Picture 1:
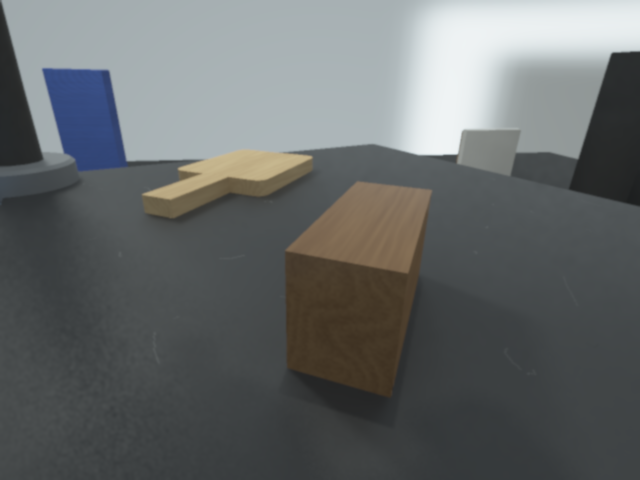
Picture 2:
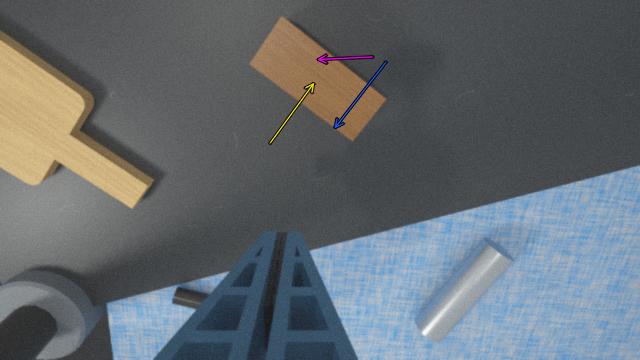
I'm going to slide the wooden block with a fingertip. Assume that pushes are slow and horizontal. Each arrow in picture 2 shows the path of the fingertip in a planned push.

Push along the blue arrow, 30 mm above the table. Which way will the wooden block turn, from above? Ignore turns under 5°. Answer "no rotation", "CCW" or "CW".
CW
